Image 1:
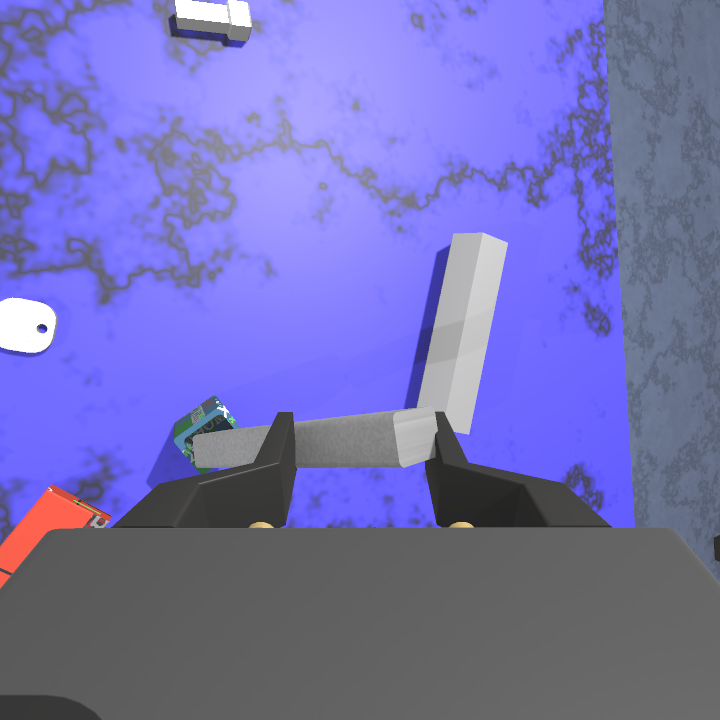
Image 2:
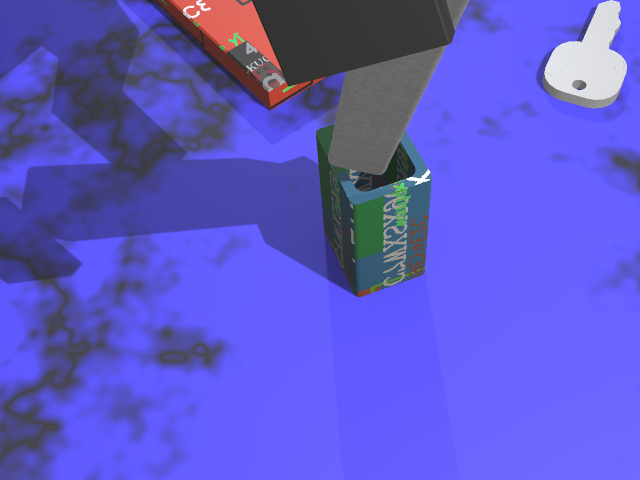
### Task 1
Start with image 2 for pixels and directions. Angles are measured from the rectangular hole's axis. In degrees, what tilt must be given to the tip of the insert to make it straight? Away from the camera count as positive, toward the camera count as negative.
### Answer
-26°

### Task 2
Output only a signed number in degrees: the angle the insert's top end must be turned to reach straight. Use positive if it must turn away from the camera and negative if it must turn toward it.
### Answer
26

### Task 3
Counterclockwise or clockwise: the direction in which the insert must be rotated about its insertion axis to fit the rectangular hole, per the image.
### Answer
counterclockwise

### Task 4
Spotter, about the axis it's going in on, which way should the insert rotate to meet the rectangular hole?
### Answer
Counterclockwise

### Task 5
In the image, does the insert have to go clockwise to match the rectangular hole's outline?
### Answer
No.

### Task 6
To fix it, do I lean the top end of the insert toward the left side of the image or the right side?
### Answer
Left side

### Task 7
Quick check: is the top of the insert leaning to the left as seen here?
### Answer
No.

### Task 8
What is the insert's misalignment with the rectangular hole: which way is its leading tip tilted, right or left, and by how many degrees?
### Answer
Left, 6 degrees

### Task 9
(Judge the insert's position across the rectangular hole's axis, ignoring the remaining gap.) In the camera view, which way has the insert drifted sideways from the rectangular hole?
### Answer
To the left
